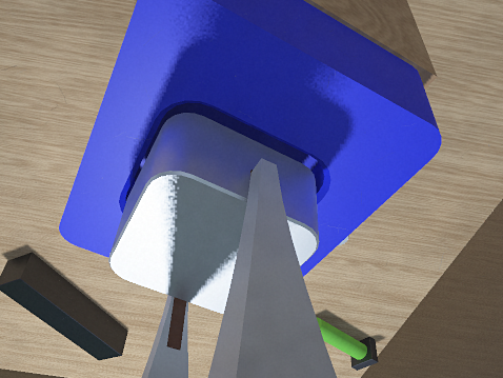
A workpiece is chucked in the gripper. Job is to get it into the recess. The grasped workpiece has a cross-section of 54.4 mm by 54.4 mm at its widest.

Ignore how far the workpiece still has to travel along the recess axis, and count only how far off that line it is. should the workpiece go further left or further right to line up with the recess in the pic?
further right

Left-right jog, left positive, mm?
-1.1 mm
